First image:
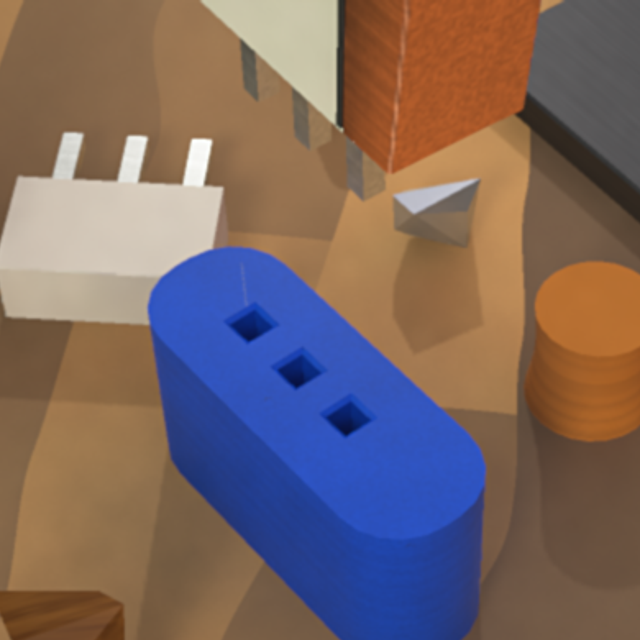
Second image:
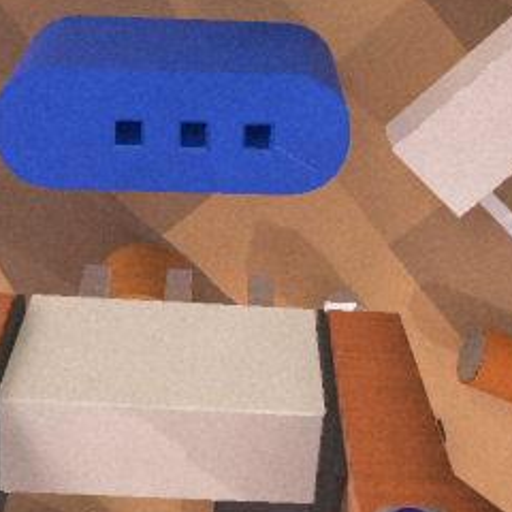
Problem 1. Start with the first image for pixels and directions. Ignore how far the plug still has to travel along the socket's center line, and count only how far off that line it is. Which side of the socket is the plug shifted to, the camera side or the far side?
The far side, 2.8 mm.
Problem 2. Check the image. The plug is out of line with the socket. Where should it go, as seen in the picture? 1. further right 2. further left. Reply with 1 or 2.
2
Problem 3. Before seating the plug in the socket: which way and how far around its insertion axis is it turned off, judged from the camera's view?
clockwise 2°
